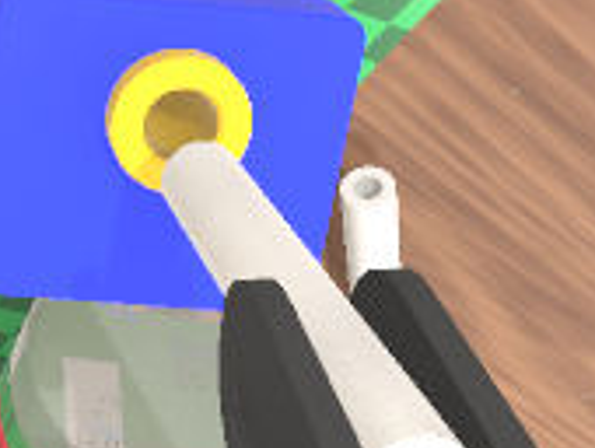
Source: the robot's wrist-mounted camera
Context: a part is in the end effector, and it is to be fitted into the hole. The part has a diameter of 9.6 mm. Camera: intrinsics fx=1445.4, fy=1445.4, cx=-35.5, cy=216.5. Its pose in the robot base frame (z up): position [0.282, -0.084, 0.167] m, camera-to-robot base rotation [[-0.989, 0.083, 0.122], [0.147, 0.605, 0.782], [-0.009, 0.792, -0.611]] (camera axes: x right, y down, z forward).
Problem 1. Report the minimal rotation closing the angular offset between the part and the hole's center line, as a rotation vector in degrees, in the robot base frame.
[1, 2, 1]

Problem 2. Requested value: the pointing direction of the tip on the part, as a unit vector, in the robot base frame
[0.17, 0.49, -0.86]

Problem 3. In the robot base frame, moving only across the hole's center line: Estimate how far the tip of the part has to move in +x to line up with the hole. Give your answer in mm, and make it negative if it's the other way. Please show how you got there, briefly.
Move right ≈ 0.0 mm, along [-0.98, 0.17, -0.05]
Move down in the image ≈ -2.6 mm, along [0.12, 0.85, 0.52]
x: 0.0 × -0.98 + -2.6 × 0.12 = -0.3 mm
So: -0.3

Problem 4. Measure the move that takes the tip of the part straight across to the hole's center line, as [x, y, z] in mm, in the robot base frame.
[-0.3, -2.2, -1.4]

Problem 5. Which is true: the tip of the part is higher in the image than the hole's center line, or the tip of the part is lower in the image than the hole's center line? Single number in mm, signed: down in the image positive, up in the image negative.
2.6

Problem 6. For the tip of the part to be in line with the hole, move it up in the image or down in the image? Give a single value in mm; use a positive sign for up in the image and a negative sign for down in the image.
2.6
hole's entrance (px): [182, 127]
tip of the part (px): [200, 179]
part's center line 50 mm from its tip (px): [337, 376]
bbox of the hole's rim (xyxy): [143, 90, 220, 164]
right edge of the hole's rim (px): [220, 126]
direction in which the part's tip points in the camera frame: [-0.09, -0.37, 0.92]
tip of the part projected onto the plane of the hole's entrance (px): [181, 147]
